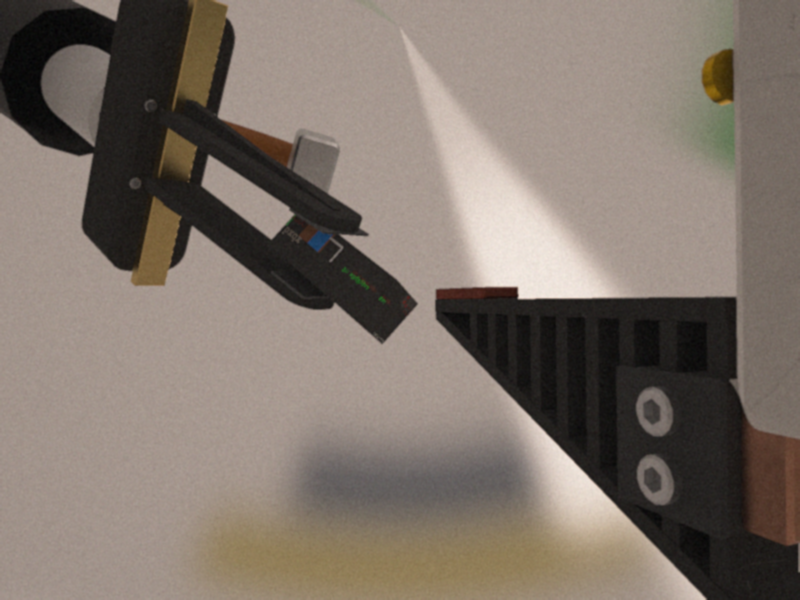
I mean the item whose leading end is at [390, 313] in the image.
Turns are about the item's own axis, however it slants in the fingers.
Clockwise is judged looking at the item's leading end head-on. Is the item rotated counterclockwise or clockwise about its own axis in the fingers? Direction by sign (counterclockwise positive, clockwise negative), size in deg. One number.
-31
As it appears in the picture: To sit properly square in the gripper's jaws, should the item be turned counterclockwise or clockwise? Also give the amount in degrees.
Counterclockwise, 31°
